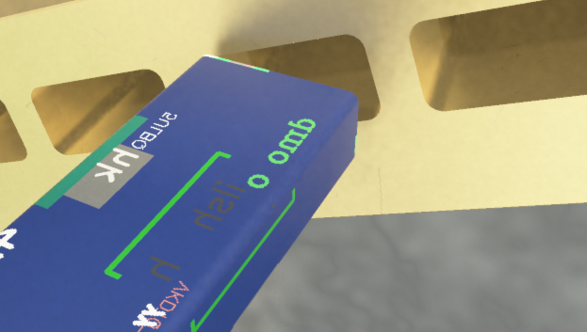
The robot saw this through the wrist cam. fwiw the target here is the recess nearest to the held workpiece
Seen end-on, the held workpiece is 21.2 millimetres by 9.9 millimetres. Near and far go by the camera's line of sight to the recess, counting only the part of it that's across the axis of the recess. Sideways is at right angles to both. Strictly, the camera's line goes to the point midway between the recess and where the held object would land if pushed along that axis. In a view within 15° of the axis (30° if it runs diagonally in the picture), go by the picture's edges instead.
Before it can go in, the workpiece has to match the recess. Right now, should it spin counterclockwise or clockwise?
counterclockwise
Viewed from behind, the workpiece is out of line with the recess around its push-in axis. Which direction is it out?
Clockwise
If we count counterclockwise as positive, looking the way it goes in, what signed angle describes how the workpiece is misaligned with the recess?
-19.0°
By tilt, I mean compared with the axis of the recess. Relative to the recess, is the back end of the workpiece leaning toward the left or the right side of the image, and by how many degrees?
Toward the left side, 6.3 degrees
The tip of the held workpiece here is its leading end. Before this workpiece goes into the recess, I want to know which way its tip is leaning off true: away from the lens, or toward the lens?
Toward the lens
